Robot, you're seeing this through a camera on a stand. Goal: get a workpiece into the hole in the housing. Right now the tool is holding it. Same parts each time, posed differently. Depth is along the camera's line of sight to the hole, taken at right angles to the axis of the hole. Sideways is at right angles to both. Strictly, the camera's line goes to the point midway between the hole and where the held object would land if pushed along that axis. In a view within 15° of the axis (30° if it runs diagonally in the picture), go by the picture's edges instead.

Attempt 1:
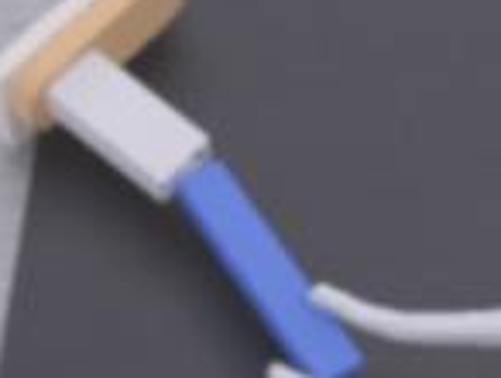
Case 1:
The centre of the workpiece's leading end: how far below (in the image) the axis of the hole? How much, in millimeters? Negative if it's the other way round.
-0.8

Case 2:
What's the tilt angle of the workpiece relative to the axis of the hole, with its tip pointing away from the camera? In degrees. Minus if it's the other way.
7

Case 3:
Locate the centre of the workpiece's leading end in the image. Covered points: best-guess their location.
x=195, y=174

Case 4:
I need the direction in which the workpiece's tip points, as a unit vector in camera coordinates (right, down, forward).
[-0.57, -0.70, 0.43]

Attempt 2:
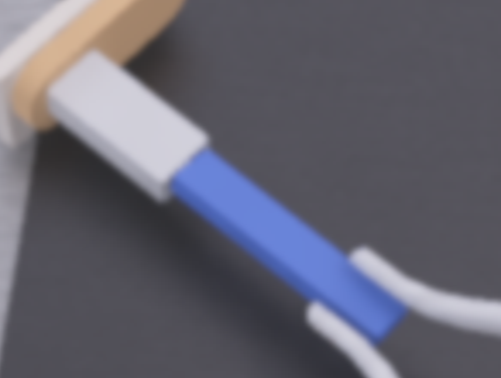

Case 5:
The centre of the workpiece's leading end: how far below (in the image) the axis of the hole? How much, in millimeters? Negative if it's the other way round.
-0.8

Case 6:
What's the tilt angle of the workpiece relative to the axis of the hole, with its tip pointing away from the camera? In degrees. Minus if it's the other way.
1

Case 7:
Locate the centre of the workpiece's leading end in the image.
x=187, y=168

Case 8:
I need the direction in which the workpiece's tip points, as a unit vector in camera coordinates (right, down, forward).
[-0.77, -0.56, 0.30]

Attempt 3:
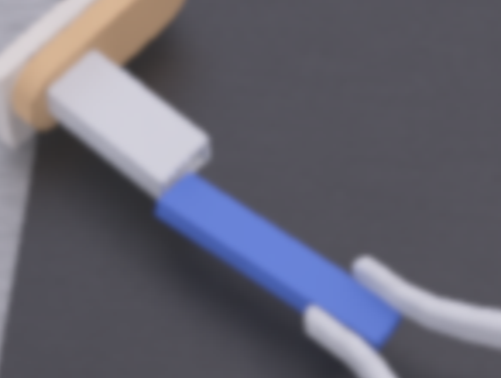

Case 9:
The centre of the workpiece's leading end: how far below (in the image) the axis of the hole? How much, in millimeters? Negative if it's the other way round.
7.9

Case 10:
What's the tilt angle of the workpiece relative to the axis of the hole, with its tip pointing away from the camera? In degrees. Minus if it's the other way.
-2

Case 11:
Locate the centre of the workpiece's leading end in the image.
x=171, y=192

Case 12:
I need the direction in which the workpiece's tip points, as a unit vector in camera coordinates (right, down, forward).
[-0.83, -0.50, 0.25]

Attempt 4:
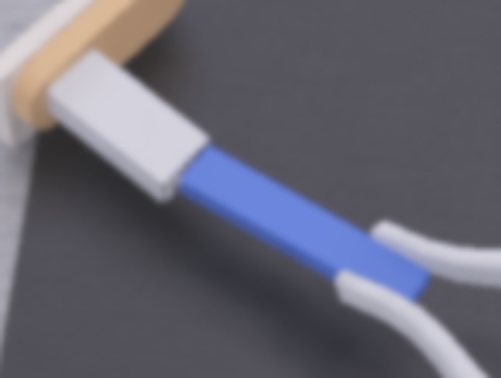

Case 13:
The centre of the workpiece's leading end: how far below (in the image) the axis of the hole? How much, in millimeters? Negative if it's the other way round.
-1.9

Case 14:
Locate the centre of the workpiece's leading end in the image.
x=193, y=168

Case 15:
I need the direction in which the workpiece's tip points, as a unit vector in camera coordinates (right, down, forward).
[-0.85, -0.44, 0.28]

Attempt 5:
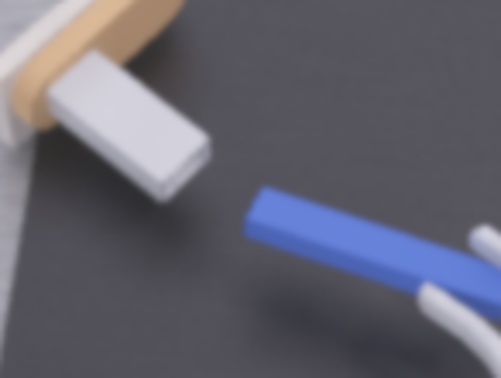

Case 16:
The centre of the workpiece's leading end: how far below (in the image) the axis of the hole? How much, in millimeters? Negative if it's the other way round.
-2.9

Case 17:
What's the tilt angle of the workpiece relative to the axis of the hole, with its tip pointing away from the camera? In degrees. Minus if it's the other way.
-8

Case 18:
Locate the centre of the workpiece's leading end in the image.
x=252, y=210

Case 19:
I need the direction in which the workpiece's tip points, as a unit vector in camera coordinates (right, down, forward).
[-0.95, -0.31, 0.11]

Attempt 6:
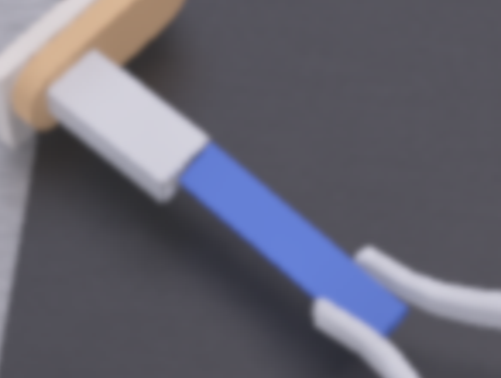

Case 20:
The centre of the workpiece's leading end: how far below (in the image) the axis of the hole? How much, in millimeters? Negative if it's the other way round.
-3.7

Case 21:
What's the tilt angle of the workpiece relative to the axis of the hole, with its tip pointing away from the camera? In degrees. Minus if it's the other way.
0

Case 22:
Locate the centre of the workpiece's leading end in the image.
x=196, y=163

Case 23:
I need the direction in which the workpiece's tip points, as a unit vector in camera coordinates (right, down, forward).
[-0.75, -0.58, 0.30]

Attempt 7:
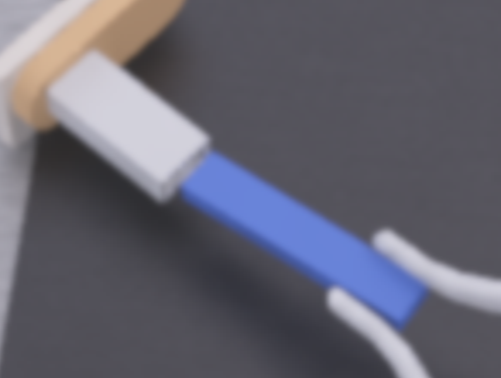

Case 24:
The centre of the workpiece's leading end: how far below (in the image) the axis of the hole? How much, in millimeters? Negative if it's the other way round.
-1.2

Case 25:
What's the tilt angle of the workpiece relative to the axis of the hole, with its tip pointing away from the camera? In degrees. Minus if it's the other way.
3

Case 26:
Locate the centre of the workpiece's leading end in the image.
x=196, y=174

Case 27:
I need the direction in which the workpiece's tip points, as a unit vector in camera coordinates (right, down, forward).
[-0.82, -0.46, 0.33]

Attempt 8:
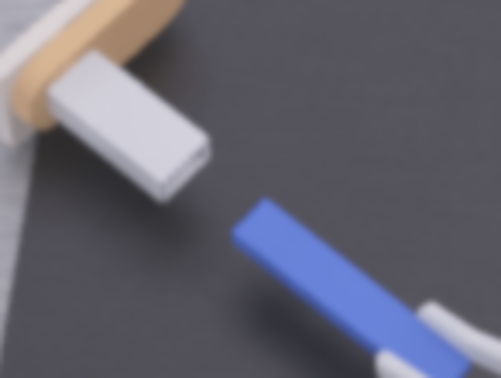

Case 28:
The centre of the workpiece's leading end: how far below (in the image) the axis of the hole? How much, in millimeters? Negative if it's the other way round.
0.0

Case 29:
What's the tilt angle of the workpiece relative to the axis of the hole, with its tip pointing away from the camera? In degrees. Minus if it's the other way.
0

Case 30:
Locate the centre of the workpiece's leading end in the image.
x=248, y=219

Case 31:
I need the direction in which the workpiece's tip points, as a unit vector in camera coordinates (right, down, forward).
[-0.77, -0.56, 0.29]
